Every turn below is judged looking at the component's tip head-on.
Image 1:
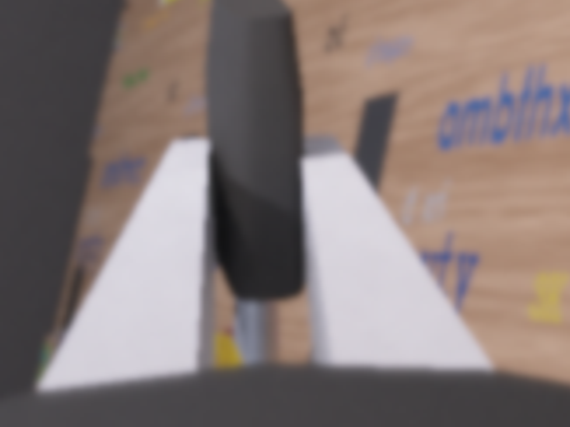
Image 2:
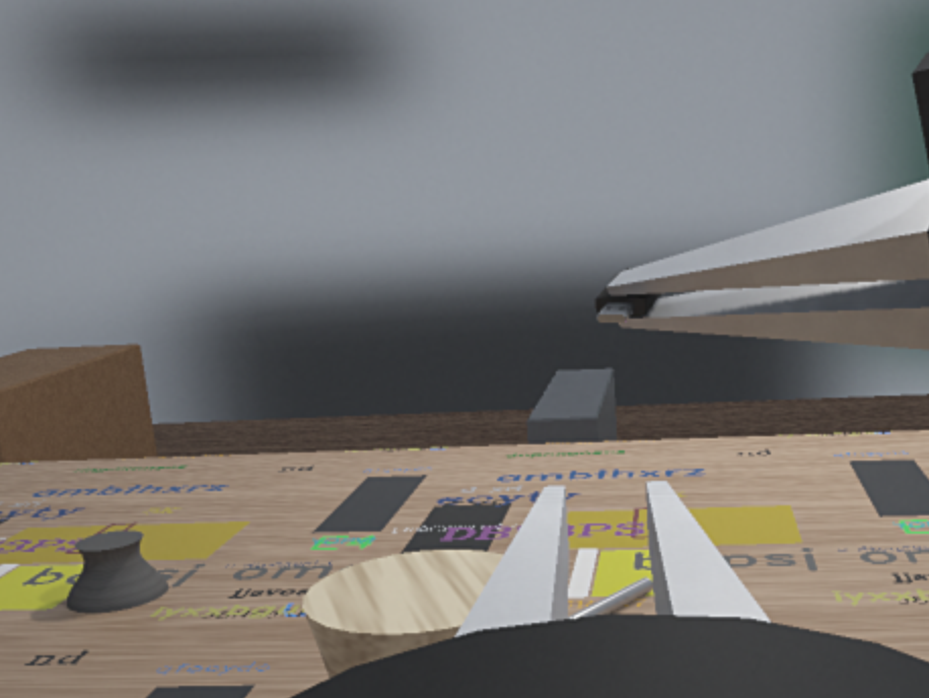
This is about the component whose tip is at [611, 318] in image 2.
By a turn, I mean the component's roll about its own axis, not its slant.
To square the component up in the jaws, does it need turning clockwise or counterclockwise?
counterclockwise
